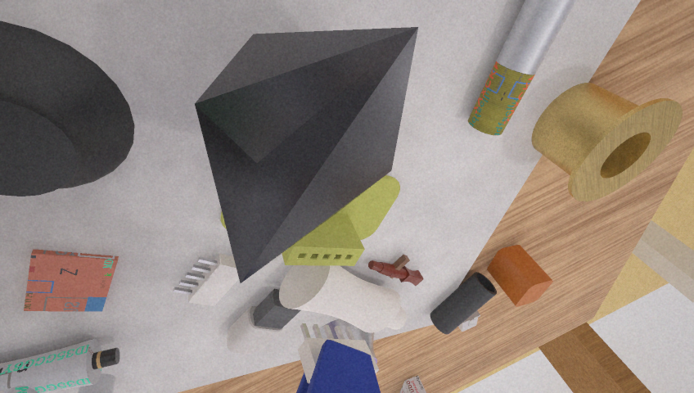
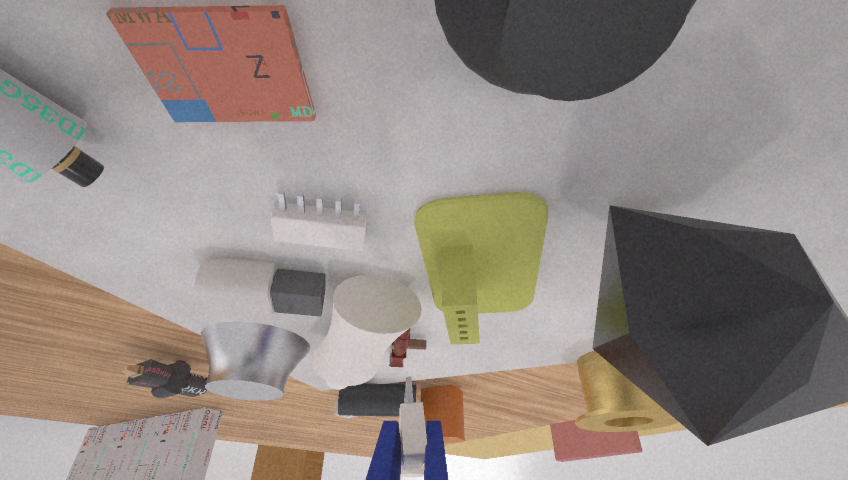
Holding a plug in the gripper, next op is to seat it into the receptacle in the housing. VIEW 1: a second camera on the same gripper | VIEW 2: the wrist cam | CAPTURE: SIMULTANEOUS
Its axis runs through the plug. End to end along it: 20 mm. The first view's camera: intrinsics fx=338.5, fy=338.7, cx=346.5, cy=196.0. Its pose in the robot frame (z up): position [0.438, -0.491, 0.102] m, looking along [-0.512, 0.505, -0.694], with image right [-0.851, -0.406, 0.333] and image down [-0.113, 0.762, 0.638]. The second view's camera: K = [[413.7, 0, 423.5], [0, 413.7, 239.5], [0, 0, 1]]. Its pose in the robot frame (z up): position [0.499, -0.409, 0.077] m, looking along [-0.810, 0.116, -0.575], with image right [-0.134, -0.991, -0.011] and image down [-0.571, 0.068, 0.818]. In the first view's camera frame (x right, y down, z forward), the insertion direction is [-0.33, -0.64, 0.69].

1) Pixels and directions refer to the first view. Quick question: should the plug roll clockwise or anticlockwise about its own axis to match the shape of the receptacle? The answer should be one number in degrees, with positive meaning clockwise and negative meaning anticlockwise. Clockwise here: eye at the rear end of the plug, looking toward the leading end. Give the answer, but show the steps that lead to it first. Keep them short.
Across its leading end, its midline runs from (301, 324) to (348, 327)
Matched to the receptacle, that would run from (298, 328) to (350, 324)
So it's rolled about 11° clockwise
Answer: -11

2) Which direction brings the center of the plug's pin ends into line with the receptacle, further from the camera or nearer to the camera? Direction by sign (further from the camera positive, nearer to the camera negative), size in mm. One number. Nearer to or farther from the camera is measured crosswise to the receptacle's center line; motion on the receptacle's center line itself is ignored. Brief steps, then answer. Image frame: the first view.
The first view: leading end at (325, 326), receptacle at (326, 256)
The second view: leading end at (407, 388), receptacle at (462, 326)
Let g be the gap along the axis, d the offset away from the first view's camera, and s the offset to the right in the first view
s ≈ -8.8 mm
In the first view it looks 23.8 mm out along the axis: 0.81 g + 0.59 d + 0.02 s = 23.8
In the second view it looks -17.4 mm across the axis (right is positive): -0.81 d + 0.58 s = -17.4
Solving: g = 18.5 mm, d = 15.2 mm
Answer: -15.2

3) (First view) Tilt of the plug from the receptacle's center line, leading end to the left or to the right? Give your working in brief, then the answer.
Leading end at (325, 326)
10 mm back along its center line: (335, 349)
If it were straight, that would be at (334, 351)
The difference has a component of 1.8 px to the right
At about 2.89 px/mm, that's 1.8 / 2.89 = 0.6 mm
Its rear end leans asin(0.6 / 10) = 3° that way, so its leading end points to the left
Answer: left

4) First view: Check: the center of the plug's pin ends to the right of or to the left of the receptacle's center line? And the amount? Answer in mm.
left, 8.8 mm

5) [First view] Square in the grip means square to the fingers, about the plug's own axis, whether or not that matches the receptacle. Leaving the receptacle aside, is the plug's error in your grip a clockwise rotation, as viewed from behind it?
Yes

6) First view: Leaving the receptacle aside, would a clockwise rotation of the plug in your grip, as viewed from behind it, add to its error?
Yes

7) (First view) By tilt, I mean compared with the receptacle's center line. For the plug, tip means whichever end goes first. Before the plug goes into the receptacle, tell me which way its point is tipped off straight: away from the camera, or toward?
Away

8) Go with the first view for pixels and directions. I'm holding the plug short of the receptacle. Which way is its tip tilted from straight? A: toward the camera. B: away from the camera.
B
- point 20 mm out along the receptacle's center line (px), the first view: (343, 301)
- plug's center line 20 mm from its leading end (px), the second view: (413, 463)
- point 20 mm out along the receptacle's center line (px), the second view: (465, 390)
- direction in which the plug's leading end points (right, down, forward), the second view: [-0.11, -0.80, 0.59]
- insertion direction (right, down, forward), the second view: [0.01, -0.82, 0.58]
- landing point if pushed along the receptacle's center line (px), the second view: (409, 330)
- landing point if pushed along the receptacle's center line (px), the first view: (312, 285)
